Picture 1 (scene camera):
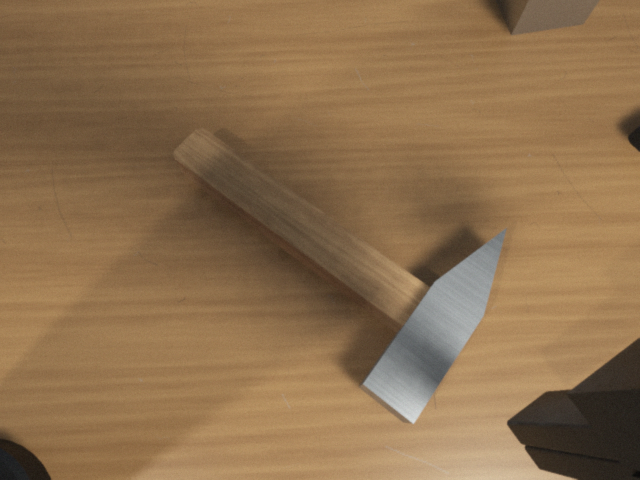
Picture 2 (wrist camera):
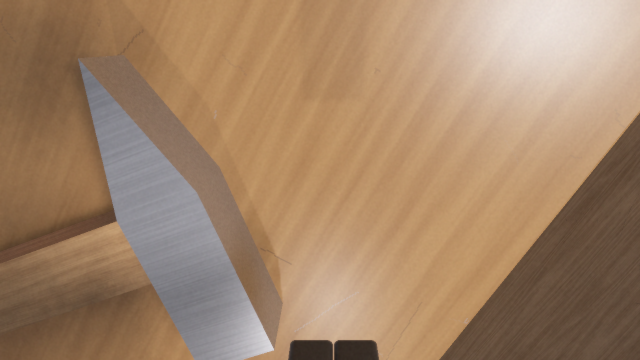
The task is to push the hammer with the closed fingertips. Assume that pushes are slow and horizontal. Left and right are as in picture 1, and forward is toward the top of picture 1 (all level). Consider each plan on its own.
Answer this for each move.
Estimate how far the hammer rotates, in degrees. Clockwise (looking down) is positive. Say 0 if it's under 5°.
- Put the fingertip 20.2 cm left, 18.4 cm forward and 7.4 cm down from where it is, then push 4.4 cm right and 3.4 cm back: 0
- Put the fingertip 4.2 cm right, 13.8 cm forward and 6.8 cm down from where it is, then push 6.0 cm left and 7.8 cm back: 11
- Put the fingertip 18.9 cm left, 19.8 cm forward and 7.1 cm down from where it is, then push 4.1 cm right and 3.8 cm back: 0
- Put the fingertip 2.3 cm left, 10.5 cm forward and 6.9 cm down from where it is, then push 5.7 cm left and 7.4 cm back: -65
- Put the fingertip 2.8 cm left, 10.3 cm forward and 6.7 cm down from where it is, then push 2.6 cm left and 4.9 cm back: -40
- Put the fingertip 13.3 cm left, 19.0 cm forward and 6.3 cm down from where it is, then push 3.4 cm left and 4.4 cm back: -13
